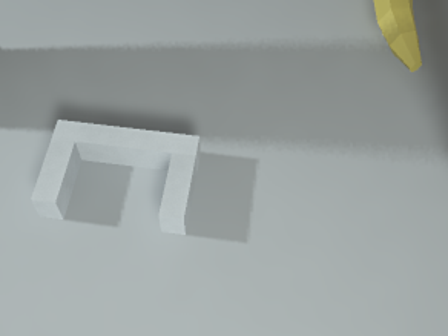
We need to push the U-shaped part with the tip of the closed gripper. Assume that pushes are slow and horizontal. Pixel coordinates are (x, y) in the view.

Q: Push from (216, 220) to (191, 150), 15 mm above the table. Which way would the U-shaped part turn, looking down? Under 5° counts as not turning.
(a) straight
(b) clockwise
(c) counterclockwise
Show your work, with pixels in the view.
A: In the view, it goes mostly up.
The center of mass is at (123, 166). Projected to the push's height, it's at (121, 161).
The push's line passes right of the center of mass.
Pushing up, right of the center of mass, turns it counterclockwise.
Answer: c
